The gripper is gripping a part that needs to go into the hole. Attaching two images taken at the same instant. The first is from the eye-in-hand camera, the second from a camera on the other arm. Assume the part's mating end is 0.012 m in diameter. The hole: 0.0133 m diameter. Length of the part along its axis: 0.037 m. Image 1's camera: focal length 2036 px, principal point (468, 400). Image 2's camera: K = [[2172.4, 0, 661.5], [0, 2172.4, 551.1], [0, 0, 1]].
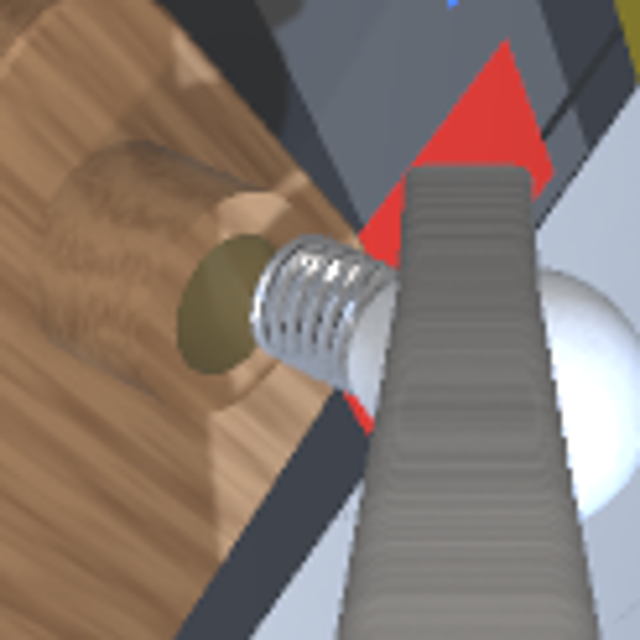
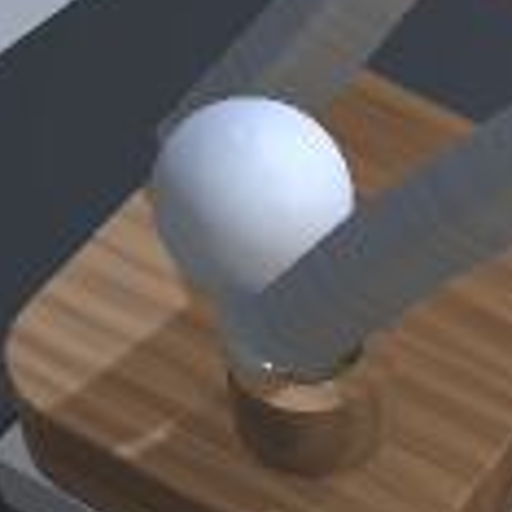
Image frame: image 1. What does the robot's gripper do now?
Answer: Move the part 3 mm down in the image and 4 mm towards the camera. Then guide it straight in.
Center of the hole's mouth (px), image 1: (230, 304)
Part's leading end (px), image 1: (294, 294)
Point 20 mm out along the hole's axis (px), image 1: (401, 387)
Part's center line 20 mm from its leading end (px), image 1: (467, 374)
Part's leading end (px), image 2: (269, 337)
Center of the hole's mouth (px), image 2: (309, 341)
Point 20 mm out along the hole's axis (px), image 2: (299, 236)
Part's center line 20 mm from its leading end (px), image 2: (256, 231)
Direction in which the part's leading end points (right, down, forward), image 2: [-0.08, 0.52, 0.85]
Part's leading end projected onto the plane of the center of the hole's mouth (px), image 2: (270, 352)
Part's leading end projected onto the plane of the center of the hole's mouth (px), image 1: (269, 282)
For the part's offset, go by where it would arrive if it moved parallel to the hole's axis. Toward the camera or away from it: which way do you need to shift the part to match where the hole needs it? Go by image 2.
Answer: Away
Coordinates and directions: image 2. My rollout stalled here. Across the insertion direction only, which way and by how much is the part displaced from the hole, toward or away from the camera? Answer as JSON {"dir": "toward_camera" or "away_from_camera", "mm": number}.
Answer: {"dir": "toward_camera", "mm": 1}
